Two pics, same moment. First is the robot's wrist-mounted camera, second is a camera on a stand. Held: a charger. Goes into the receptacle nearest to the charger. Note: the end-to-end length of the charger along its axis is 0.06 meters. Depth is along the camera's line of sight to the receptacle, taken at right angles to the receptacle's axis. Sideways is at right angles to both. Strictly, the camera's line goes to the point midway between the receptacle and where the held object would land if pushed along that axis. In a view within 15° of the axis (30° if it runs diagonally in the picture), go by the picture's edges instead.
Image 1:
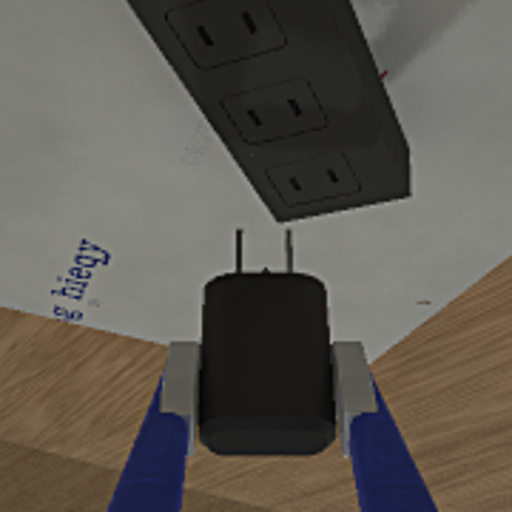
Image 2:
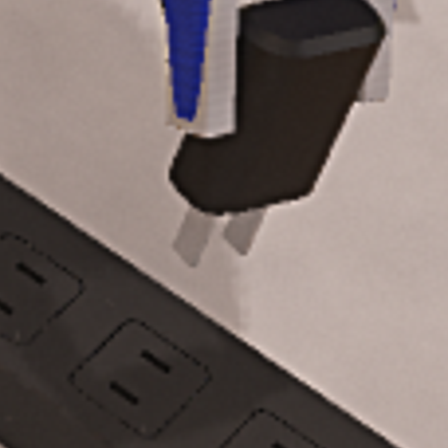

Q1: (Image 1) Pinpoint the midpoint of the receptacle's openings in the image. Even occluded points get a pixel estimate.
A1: [274, 112]

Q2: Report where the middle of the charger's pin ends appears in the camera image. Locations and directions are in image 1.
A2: [263, 236]

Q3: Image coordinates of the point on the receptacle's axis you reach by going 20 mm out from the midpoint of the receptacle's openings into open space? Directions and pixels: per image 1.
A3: [271, 166]

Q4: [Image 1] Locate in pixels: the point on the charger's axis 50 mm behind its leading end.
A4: [266, 402]

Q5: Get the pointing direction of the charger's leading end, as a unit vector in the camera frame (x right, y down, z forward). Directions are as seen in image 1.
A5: [-0.01, -0.78, 0.62]

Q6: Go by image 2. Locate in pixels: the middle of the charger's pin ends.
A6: [208, 252]

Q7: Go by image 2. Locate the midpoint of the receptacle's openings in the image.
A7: [140, 377]

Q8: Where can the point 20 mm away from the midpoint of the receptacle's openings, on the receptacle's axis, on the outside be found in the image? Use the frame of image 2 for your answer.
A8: [171, 320]

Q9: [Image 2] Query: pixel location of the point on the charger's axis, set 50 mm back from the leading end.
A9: [295, 57]

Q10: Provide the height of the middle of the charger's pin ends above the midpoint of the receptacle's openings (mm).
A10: 43.1 mm

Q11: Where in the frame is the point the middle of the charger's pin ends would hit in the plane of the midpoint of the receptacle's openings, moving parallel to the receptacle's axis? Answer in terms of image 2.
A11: [138, 379]

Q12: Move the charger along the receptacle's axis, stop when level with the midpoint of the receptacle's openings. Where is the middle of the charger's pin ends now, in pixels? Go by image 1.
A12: [272, 113]

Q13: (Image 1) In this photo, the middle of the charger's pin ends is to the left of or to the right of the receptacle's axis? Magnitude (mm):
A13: Left, 0.7 mm

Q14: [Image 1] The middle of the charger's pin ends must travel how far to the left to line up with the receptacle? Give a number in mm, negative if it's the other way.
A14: -0.7

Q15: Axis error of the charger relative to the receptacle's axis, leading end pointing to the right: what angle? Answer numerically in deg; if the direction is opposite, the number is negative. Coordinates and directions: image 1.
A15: -4

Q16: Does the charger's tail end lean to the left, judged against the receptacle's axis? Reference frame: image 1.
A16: No

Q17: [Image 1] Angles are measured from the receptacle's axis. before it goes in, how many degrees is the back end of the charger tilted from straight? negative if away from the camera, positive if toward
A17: +7°

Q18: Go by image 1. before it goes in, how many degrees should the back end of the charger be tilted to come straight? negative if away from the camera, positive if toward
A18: -7°

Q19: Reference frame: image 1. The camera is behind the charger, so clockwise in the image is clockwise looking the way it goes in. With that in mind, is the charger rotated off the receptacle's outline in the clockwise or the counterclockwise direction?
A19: It's rotated off in the clockwise direction.

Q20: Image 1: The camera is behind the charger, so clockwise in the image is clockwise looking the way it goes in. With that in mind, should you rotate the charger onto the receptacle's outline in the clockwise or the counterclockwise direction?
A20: Rotate it in the counterclockwise direction.

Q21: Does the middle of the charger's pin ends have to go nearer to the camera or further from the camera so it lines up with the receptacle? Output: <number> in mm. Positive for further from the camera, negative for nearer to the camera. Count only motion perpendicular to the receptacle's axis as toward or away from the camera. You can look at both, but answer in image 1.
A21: -0.5
